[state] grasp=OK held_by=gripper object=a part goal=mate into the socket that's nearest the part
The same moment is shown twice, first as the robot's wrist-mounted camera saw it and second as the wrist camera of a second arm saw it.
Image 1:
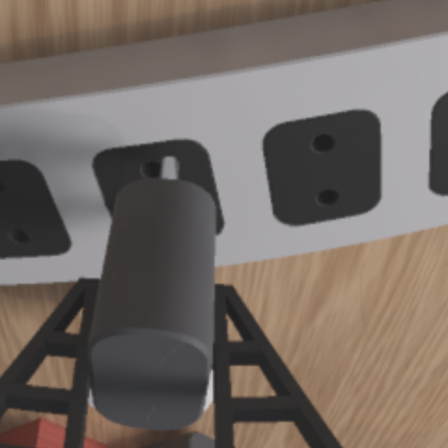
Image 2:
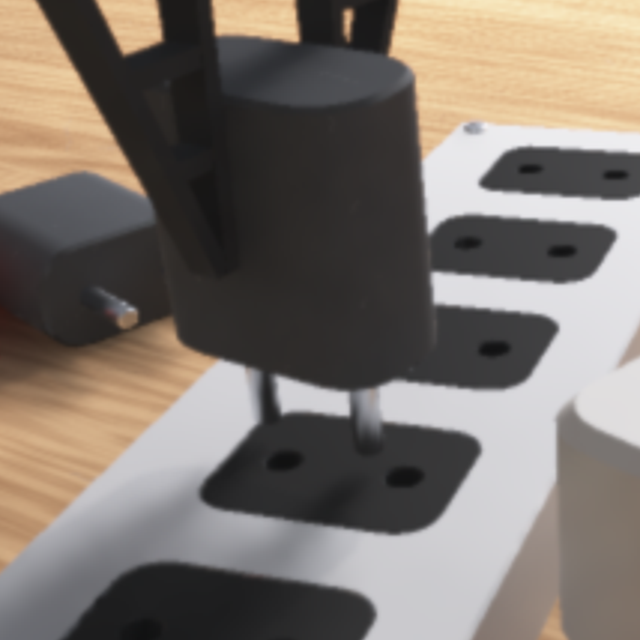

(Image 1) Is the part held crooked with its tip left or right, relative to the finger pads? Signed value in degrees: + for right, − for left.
3
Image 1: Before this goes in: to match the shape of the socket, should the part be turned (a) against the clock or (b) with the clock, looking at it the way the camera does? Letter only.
a
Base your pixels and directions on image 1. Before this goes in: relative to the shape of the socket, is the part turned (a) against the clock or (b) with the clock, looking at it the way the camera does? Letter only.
b
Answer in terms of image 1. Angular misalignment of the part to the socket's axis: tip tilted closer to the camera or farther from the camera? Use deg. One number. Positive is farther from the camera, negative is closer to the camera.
0
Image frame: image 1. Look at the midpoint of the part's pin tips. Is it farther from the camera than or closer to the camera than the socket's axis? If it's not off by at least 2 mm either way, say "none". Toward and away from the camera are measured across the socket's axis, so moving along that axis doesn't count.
Closer
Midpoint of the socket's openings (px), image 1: x=160, y=197
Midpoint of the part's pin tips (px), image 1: x=168, y=190
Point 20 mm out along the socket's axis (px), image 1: x=157, y=255
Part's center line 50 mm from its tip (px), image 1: x=151, y=361
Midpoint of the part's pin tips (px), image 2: x=317, y=434
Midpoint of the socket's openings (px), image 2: x=342, y=468
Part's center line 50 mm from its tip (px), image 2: x=274, y=113
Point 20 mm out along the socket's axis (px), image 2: x=330, y=346
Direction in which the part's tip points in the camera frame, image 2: [0.06, 0.86, 0.50]
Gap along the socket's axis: 3.2 mm
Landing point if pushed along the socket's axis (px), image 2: x=319, y=453
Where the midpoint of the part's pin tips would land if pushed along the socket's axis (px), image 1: x=168, y=182
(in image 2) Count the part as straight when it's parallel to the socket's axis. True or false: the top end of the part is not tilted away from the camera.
True
